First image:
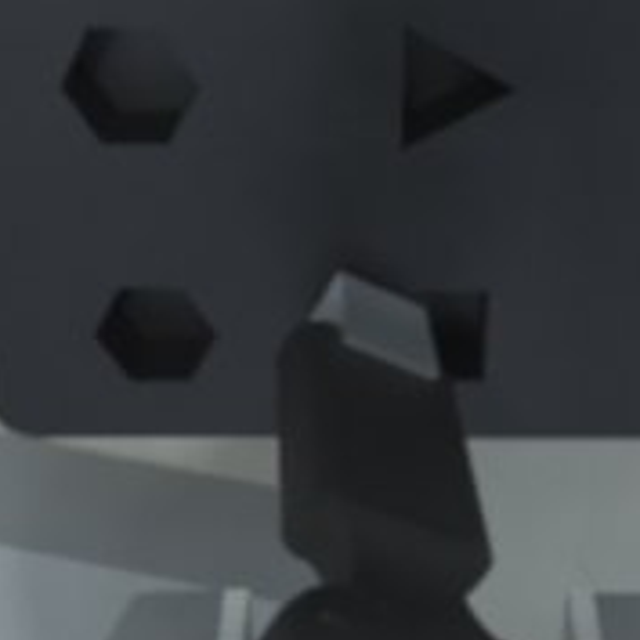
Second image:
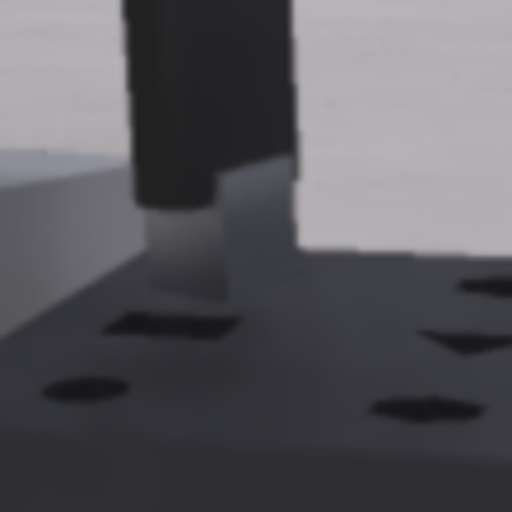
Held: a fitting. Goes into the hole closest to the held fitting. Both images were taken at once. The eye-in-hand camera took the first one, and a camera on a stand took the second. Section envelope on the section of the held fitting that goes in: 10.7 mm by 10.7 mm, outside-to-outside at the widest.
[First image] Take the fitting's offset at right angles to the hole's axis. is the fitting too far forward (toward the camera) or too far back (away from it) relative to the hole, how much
too far forward, 3.5 mm
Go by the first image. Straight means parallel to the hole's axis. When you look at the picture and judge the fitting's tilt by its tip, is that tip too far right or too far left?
The tip is too far left.
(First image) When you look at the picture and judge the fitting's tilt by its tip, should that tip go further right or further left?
The tip should go further right.
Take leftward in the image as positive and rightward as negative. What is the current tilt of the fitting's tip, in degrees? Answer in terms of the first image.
5°
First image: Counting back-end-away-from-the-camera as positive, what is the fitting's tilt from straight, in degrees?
3 degrees
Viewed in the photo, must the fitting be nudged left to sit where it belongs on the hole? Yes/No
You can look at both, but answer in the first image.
No
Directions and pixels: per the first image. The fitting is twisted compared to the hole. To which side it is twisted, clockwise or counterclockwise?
Clockwise
